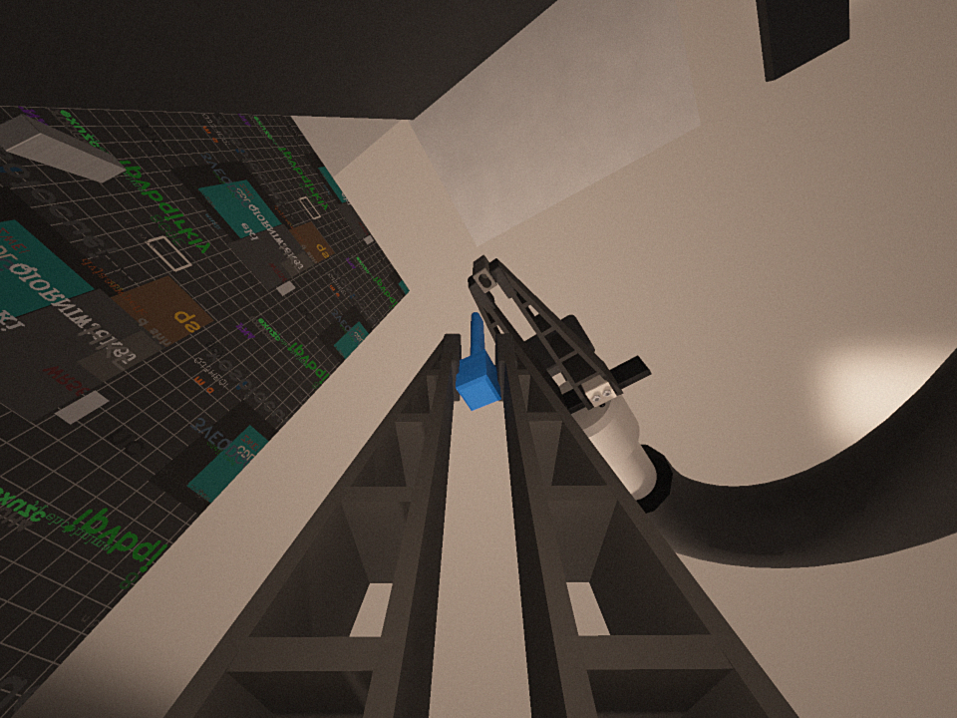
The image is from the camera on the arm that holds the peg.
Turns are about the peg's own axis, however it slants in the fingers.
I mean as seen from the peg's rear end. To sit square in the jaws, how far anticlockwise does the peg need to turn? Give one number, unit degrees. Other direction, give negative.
-27

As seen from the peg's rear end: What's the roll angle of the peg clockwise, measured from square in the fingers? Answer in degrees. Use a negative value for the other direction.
-27
